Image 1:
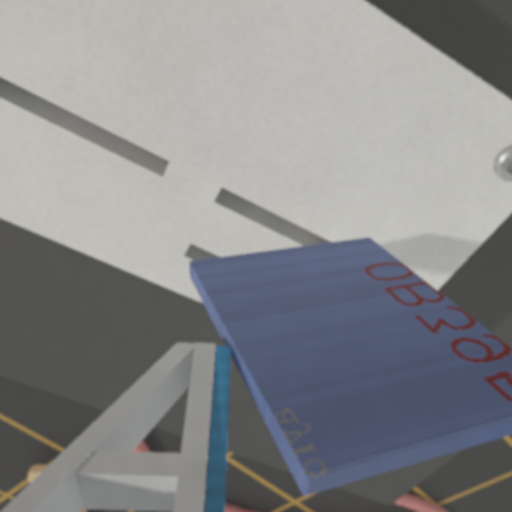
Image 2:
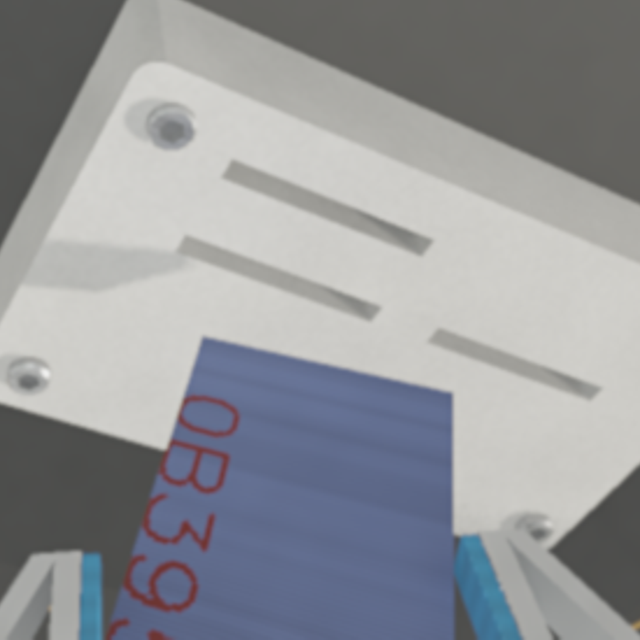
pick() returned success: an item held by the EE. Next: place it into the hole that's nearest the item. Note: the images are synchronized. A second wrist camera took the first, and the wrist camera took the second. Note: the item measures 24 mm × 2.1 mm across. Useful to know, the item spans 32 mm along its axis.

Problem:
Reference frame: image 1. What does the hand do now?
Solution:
Swing the item's back end 20 deg left, pivoting on its leading end. Twist it 26 deg clockwise, as seen from its back end. Move the item 1.8 mm right and 2.8 mm away from the camera. Then guide it straight in.
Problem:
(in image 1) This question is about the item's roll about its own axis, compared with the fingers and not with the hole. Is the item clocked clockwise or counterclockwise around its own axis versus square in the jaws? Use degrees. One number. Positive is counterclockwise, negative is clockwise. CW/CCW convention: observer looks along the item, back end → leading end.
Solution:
1
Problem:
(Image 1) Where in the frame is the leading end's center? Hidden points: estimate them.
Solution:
(283, 255)
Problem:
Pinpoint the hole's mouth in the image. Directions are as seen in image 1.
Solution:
(293, 232)
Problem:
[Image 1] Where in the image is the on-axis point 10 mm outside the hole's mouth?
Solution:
(299, 271)
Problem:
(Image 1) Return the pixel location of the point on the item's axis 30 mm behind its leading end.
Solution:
(435, 426)
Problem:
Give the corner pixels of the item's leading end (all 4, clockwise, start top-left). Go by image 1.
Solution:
(188, 260), (368, 236), (366, 250), (189, 276)
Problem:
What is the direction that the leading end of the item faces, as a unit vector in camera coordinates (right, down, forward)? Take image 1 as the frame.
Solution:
[-0.34, -0.51, 0.79]
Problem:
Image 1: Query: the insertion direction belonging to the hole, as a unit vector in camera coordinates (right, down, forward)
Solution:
[0.00, -0.60, 0.80]
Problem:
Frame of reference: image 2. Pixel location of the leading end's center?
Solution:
(322, 368)
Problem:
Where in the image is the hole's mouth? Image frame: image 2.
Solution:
(282, 280)
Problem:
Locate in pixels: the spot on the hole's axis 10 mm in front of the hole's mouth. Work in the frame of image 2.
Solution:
(301, 350)
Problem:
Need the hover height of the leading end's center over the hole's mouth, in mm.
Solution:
10.1 mm
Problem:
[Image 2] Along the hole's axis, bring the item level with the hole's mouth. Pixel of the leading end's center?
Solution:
(301, 296)
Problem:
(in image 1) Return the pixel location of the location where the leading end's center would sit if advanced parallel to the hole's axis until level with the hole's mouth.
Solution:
(279, 216)
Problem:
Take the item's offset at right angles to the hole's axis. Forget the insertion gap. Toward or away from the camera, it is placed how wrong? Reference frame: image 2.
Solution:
Too far away from the camera
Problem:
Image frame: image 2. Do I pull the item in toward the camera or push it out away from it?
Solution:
Pull it in toward the camera, 3.0 mm.
